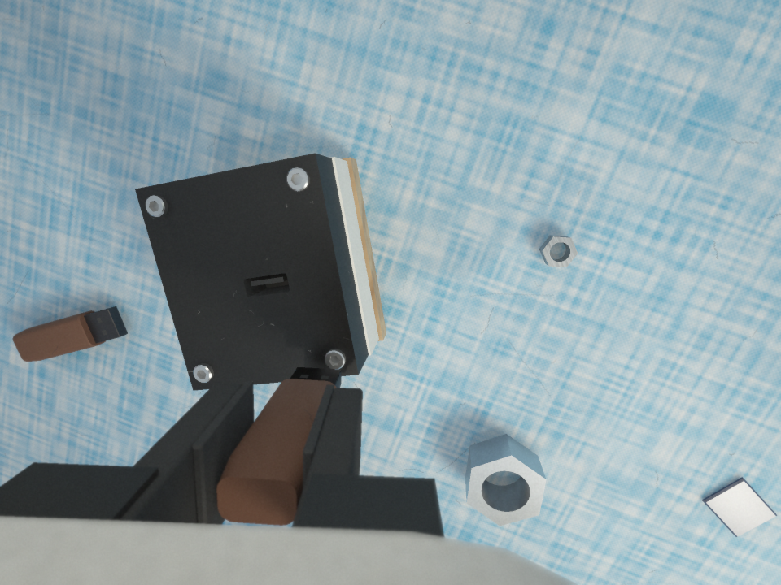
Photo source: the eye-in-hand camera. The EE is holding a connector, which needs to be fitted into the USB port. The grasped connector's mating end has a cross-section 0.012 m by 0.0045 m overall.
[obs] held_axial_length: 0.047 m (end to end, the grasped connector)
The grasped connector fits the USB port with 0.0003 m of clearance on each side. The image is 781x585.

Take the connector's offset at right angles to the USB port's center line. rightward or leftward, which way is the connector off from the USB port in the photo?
rightward

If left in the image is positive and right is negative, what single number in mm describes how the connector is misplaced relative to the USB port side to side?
-15 mm

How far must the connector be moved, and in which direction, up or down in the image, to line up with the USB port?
23 mm up

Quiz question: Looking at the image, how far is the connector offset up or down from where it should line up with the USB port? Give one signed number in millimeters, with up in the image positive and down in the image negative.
-23 mm

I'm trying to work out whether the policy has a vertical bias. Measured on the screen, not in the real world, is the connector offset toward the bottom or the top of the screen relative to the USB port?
Bottom

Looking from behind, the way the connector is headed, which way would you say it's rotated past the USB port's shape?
Clockwise.

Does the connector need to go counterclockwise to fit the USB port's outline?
Yes

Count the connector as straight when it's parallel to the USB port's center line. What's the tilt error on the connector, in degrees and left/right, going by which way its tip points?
6.0° left

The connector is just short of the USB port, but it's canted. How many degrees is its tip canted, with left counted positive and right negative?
+6.0°
